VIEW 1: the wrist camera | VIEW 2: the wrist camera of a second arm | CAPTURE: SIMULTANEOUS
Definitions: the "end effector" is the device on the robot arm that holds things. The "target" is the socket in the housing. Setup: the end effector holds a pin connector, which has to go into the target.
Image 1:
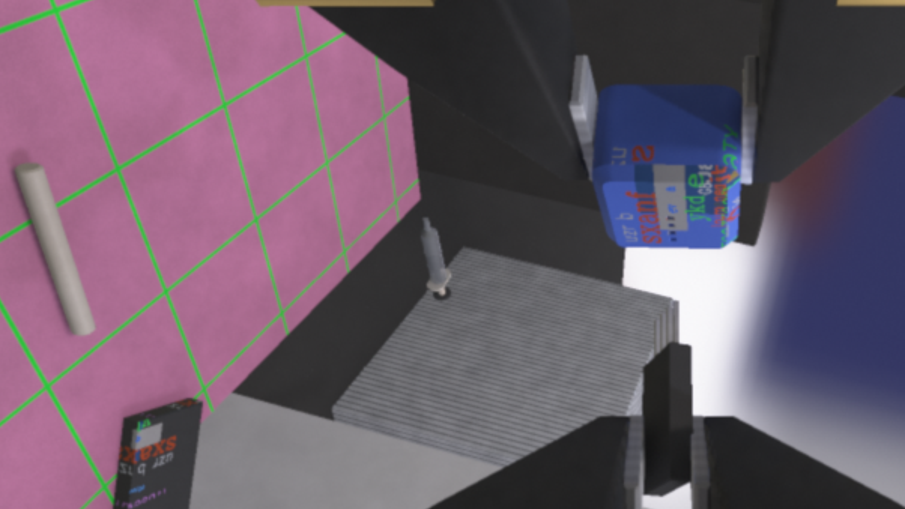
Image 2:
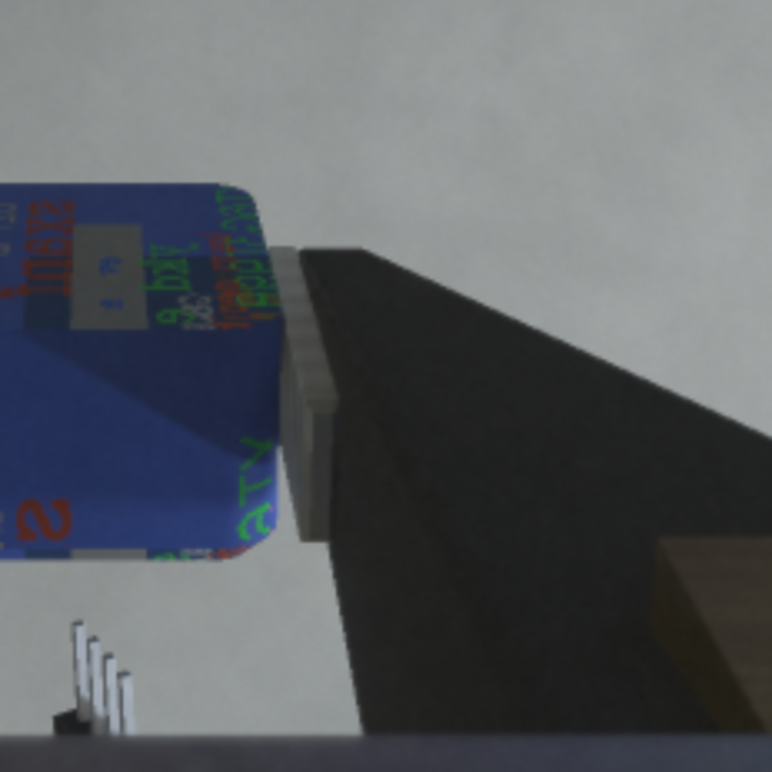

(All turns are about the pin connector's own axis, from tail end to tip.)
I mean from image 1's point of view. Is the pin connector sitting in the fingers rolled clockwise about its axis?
Yes
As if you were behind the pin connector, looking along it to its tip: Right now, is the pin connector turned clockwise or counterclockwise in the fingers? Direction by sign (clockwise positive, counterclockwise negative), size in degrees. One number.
22
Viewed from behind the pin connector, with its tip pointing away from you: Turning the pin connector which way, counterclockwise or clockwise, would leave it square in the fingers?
Counterclockwise
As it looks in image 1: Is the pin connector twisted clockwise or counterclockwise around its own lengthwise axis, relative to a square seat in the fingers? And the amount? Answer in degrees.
22° clockwise
